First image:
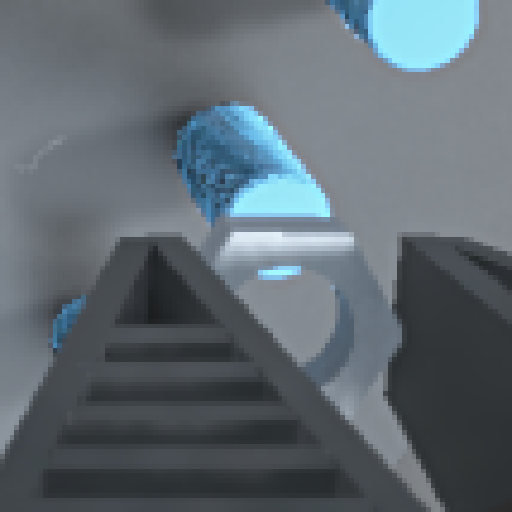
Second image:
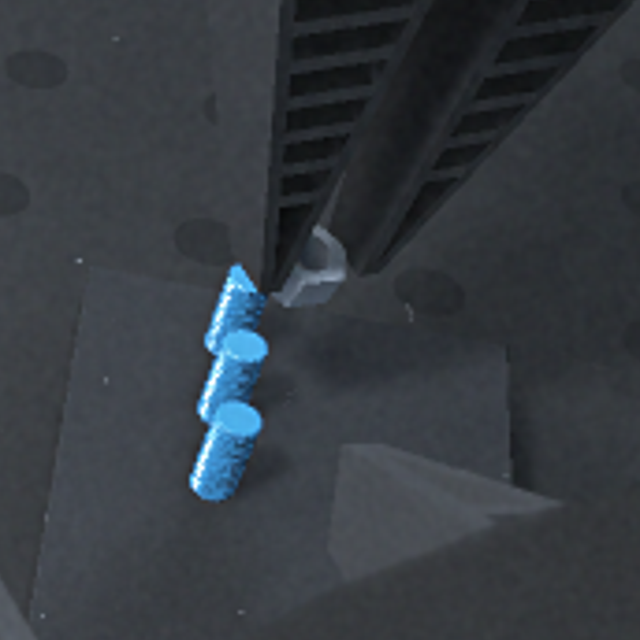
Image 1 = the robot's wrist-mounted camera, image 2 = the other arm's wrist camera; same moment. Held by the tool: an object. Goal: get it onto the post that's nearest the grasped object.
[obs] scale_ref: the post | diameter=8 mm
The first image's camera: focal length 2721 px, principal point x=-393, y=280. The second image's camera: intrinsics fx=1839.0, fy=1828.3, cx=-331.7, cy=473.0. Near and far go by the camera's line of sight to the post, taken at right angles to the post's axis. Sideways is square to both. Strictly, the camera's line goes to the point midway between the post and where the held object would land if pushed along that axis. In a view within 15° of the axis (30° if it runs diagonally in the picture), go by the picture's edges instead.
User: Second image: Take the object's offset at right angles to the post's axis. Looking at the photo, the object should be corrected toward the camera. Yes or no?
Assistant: Yes
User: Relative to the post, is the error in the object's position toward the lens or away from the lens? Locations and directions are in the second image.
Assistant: Away from the lens
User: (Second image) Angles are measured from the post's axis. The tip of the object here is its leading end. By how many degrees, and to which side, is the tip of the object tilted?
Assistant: 10.1° to the left
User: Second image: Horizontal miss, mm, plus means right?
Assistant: 2.7 mm
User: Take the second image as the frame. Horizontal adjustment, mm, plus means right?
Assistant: -2.7 mm
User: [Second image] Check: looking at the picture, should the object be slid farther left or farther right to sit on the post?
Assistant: Farther left
